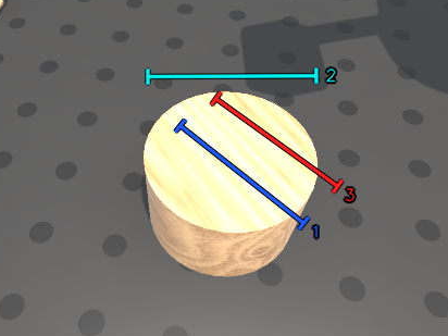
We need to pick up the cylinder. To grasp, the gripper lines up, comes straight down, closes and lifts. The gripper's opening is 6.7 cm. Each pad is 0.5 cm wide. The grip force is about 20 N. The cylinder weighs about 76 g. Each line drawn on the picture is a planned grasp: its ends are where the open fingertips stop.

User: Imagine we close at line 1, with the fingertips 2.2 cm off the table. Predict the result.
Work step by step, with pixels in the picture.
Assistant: Open fingertips: [180, 125] and [303, 223]
Way in: clear.
The fingers overlap it by 1.8 cm from their tips.
Width at the pads: 6.2 cm
Once gripped, the pads press on it about 10° from head-on.
Weight: about 76 g
Center of mass: [225, 183], 0.7 cm horizontally from the middle of where it's gripped
The pads can hold that.
Answer: It's held firmly, and lifts cleanly.
